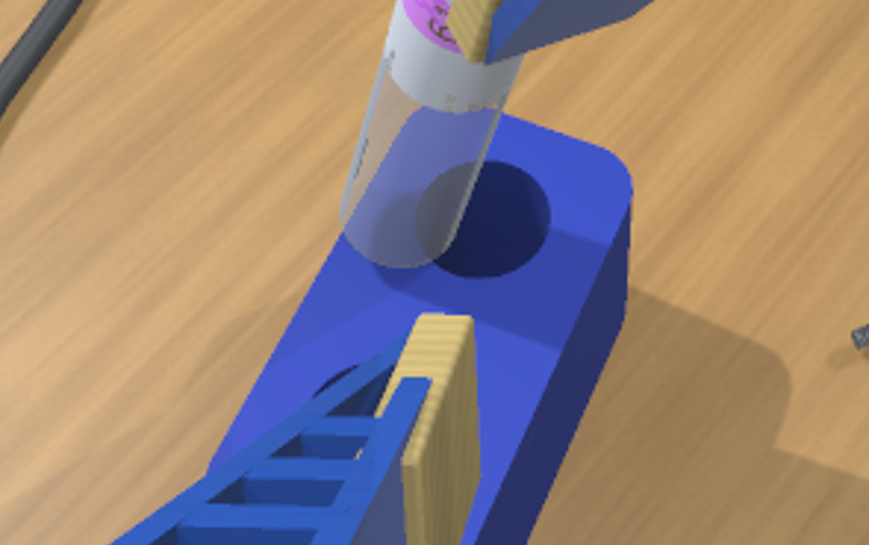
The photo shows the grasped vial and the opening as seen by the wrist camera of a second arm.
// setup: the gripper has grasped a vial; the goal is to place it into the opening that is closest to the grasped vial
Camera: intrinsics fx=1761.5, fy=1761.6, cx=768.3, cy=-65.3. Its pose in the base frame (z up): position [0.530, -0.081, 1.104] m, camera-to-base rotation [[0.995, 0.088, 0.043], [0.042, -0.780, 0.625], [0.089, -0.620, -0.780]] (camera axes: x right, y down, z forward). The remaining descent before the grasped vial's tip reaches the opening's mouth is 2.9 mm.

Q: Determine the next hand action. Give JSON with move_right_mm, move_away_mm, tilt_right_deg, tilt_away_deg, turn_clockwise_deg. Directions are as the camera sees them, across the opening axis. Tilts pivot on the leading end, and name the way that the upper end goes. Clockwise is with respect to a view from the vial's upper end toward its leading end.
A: {"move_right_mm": 10.3, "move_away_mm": 0.1, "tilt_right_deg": -13, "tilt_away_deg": 1, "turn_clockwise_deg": 0}
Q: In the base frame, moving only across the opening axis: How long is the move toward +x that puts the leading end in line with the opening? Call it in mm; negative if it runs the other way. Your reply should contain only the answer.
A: +10
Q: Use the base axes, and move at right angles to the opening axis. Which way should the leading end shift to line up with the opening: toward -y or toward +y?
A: +y
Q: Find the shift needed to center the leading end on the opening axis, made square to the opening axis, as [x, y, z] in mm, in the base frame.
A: [9.9, 2.6, 0.0]
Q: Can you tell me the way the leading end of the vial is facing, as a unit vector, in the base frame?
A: [-0.23, -0.04, -0.97]
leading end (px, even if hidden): x=398, y=219
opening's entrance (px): x=483, y=218
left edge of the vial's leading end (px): x=344, y=220
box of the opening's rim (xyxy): [414, 160, 550, 279]
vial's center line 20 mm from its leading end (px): x=426, y=132
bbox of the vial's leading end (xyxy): [344, 173, 450, 266]
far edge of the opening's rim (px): x=475, y=160
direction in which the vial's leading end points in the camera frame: [-0.32, 0.61, 0.72]
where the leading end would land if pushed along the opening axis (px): x=399, y=230
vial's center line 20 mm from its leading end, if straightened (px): x=384, y=132
